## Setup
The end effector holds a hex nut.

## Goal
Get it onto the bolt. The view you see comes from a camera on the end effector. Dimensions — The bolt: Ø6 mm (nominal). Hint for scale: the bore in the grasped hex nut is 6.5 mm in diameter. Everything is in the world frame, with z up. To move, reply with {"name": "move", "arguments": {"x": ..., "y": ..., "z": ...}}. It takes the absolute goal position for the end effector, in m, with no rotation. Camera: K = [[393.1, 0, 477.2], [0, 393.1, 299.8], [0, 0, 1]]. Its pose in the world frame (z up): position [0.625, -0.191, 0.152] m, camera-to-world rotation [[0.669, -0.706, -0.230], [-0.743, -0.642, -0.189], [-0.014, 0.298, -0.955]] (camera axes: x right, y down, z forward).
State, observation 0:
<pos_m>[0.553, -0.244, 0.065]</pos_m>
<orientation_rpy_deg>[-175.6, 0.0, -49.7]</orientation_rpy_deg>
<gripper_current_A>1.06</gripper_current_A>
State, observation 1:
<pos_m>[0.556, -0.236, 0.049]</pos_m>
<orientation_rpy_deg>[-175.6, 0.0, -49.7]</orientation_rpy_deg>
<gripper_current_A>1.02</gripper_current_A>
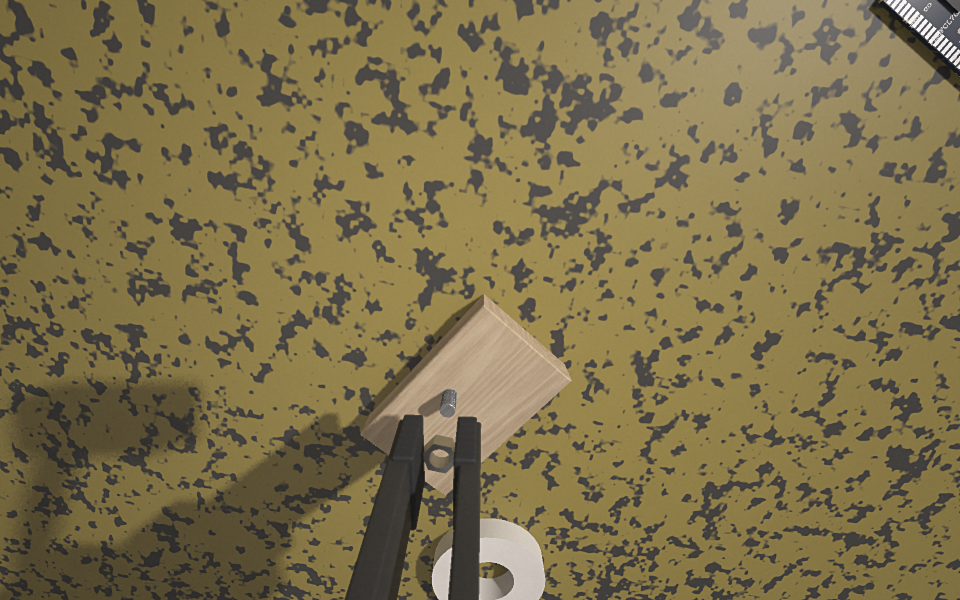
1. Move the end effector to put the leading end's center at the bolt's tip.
{"name": "move", "arguments": {"x": 0.557, "y": -0.236, "z": 0.029}}
